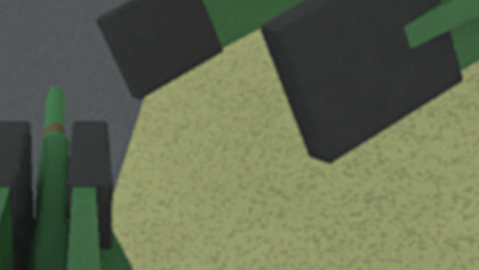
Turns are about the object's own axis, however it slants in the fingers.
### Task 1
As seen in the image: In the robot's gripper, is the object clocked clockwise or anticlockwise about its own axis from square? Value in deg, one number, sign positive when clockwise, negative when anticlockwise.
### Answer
12.5
